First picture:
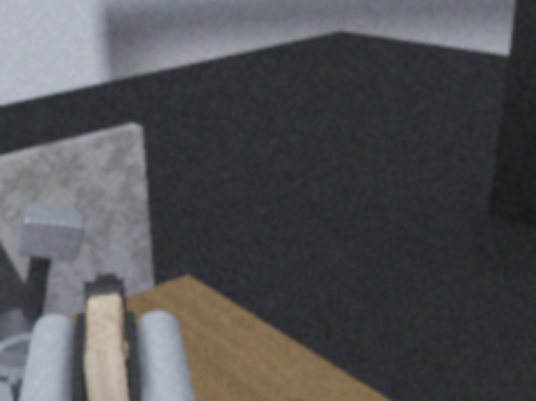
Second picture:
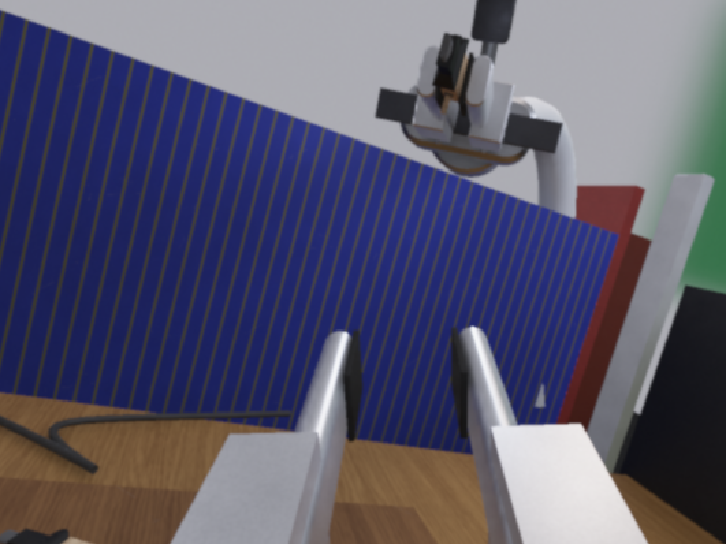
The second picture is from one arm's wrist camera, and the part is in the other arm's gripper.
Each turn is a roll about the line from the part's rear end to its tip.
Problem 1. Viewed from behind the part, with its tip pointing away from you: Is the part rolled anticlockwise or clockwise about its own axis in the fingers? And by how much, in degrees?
anticlockwise, 4°
